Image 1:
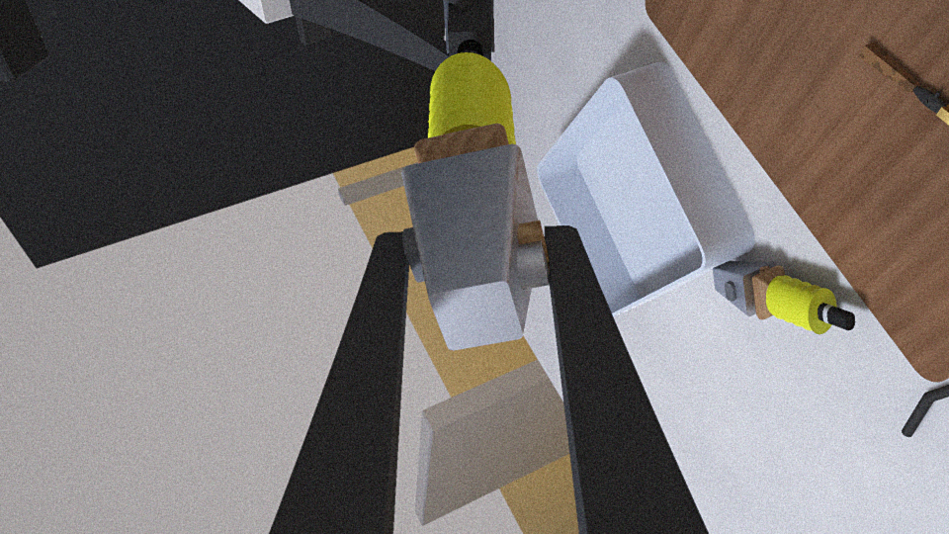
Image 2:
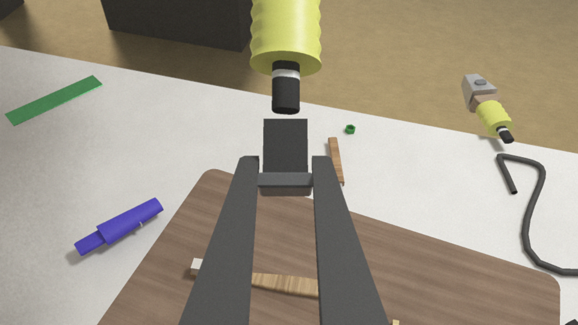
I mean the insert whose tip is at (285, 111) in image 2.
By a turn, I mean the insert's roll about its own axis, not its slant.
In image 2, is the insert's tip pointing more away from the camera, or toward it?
Toward

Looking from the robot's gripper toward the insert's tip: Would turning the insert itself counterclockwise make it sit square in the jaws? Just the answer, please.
No

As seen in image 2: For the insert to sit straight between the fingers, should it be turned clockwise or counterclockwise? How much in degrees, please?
Counterclockwise, 11.4°

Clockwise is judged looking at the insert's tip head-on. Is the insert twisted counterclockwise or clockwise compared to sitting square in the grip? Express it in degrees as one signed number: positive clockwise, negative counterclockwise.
11.4

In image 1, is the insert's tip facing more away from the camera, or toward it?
Away

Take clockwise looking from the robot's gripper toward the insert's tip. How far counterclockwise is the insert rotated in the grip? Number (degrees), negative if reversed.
11.4
